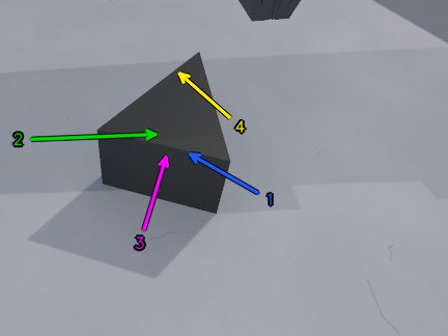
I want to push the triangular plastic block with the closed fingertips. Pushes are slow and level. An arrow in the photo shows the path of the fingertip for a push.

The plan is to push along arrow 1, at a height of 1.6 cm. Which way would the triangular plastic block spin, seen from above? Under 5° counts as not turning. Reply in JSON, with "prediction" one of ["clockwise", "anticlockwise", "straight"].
{"prediction": "clockwise"}
